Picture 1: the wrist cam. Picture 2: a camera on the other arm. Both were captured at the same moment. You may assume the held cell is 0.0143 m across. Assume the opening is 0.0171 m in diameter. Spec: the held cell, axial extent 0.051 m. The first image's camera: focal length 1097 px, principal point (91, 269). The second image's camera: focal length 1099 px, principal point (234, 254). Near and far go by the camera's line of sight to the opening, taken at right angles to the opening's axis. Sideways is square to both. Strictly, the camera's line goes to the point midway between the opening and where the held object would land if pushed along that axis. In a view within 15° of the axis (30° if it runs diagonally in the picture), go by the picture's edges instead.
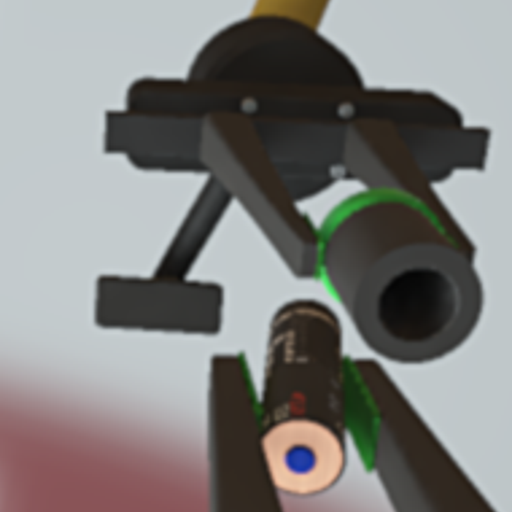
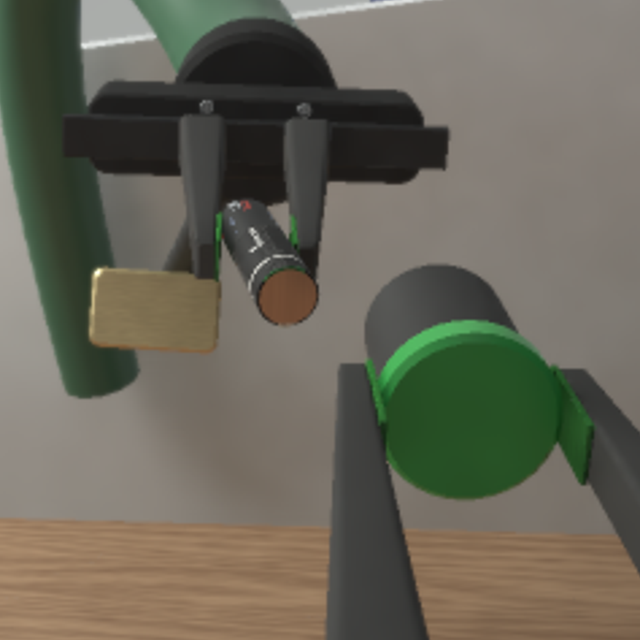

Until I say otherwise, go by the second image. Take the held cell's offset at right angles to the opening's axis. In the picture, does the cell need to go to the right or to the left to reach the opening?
It needs to go to the right.

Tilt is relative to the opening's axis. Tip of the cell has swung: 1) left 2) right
2

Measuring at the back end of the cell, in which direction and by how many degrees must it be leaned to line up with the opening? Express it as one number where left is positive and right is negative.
-10°

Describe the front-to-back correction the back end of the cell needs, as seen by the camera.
Leaning away from the camera

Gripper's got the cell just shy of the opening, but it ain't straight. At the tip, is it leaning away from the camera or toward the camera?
Away
